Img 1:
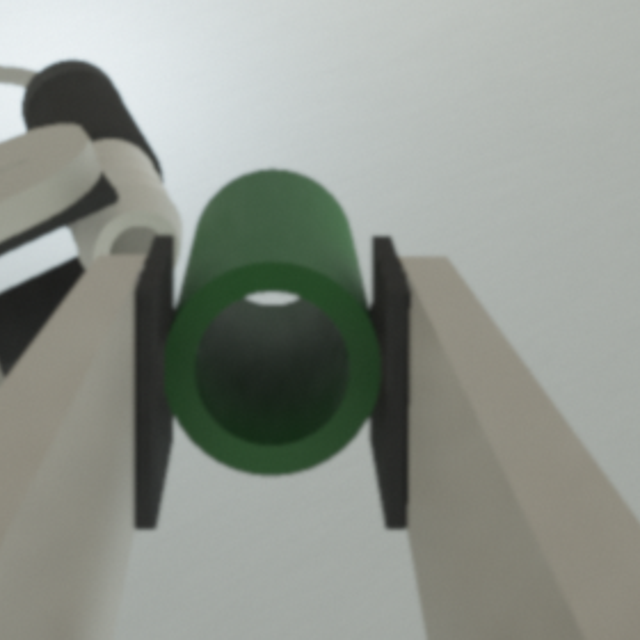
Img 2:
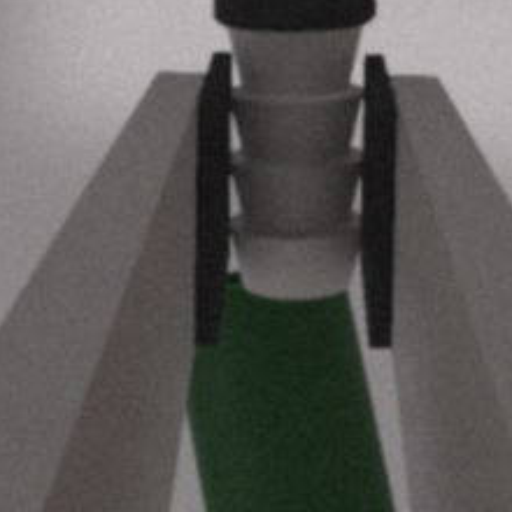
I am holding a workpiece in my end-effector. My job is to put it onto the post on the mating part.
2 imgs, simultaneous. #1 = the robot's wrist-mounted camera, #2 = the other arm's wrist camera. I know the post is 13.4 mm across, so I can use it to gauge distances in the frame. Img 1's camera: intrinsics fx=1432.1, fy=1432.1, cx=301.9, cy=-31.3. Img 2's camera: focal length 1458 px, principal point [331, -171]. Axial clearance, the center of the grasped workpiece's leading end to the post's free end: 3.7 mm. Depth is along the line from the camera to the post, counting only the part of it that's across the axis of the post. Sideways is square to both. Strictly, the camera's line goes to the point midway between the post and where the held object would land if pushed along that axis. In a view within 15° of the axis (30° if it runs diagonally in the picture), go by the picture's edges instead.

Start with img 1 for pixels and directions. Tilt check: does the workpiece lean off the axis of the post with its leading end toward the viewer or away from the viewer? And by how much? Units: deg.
Away, 14°
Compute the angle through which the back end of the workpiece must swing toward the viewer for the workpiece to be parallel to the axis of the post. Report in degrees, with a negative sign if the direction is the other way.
-14
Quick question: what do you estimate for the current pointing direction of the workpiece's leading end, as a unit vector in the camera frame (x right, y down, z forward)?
[-0.02, -0.05, 1.00]
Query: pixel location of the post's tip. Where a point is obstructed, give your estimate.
[137, 252]
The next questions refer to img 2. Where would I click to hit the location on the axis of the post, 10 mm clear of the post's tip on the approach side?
[298, 385]
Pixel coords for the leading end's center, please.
[252, 273]
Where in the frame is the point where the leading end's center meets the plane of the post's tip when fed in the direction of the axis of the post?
[252, 239]
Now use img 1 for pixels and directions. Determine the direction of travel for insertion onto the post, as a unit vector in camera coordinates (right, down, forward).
[-0.27, -0.17, 0.95]
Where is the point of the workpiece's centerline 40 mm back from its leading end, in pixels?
[272, 351]
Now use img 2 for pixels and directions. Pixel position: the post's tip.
[297, 282]
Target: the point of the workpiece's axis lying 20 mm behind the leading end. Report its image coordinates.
[292, 467]
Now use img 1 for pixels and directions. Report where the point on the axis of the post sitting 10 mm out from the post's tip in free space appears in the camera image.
[152, 283]
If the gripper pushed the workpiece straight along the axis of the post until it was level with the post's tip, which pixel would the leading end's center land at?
[265, 237]
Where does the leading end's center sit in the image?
[273, 247]
